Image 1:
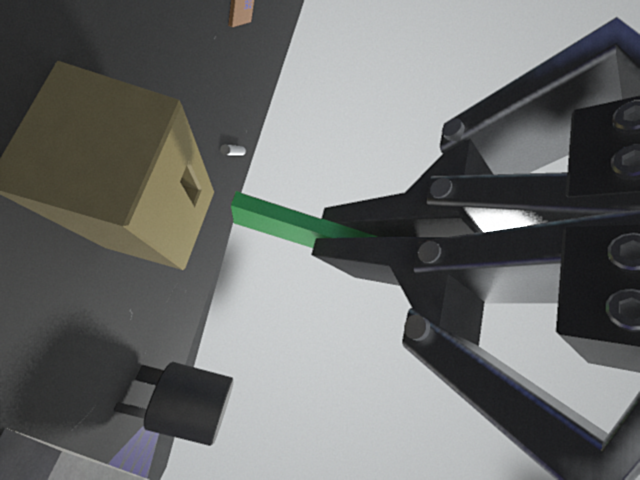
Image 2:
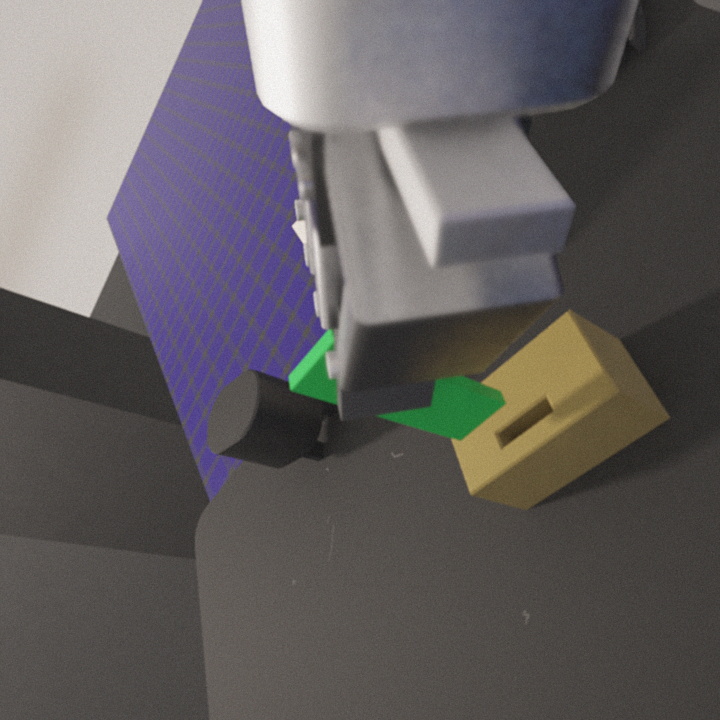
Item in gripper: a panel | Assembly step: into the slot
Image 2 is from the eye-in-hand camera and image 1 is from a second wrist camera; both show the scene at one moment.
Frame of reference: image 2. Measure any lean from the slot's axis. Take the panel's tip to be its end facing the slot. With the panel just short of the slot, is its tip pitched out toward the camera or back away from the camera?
Out toward the camera
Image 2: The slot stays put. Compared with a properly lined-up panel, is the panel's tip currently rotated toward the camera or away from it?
The tip is rotated 2° toward the camera.
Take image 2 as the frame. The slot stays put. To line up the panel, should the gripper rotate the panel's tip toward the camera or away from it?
Rotate the tip 2° away from the camera.
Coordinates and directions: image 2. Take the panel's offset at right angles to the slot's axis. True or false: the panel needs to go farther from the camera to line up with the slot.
False
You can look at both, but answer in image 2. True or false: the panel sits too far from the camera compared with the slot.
True
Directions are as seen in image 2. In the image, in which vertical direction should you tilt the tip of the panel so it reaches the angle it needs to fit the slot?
Down
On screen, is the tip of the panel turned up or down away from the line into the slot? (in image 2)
up
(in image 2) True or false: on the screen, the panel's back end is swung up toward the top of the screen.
False
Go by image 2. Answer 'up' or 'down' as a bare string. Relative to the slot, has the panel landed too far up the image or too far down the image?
down
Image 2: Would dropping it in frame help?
No
